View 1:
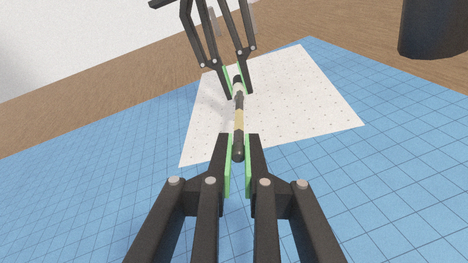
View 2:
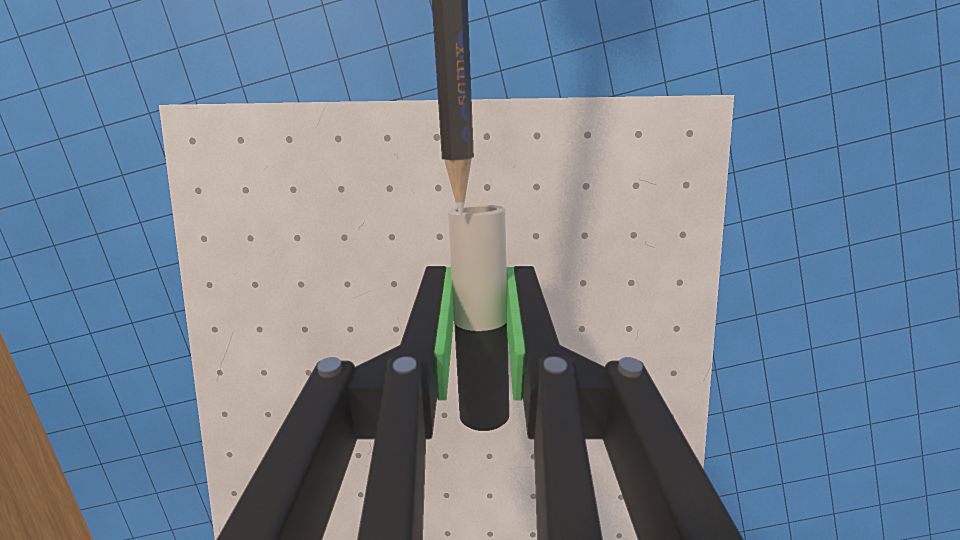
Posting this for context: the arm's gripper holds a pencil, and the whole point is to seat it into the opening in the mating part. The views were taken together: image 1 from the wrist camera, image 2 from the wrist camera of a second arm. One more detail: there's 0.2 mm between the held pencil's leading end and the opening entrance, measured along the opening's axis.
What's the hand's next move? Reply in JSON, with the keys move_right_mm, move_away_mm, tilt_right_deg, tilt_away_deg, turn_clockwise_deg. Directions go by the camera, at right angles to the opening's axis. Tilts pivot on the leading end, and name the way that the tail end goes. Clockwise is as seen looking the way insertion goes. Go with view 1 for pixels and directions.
{"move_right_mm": -1.0, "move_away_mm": 10.5, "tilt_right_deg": 1, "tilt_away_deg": 4, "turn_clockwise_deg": 0}
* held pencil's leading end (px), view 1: (239, 89)
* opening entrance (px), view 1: (239, 98)
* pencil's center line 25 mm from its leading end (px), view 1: (239, 96)
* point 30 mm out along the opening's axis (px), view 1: (239, 110)
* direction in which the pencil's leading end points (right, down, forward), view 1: [0.03, -0.46, 0.89]
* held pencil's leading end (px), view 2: (460, 215)
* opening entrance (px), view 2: (476, 209)
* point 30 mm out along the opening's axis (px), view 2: (471, 91)
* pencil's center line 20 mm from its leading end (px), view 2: (456, 132)
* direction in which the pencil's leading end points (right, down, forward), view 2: [0.04, 0.93, 0.36]
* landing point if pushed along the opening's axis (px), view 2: (460, 215)
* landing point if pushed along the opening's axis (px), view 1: (239, 89)
